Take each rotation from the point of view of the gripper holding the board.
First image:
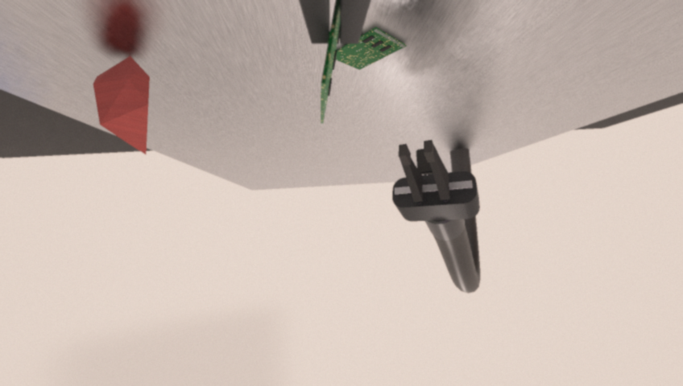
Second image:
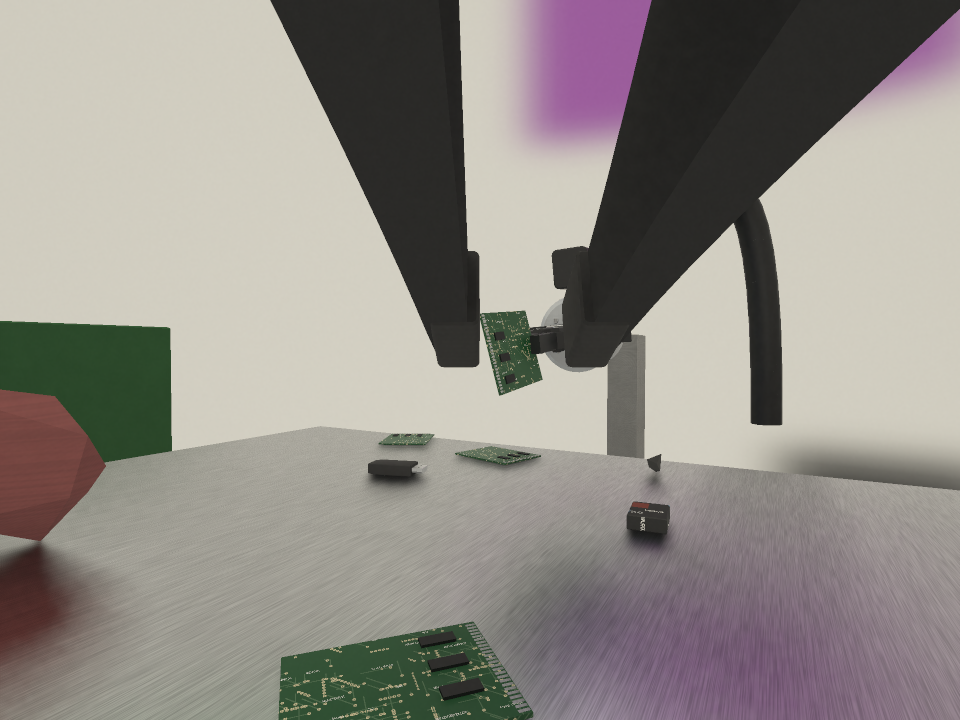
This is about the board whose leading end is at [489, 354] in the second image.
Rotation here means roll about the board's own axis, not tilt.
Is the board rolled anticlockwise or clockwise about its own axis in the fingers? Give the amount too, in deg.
Clockwise, 10°
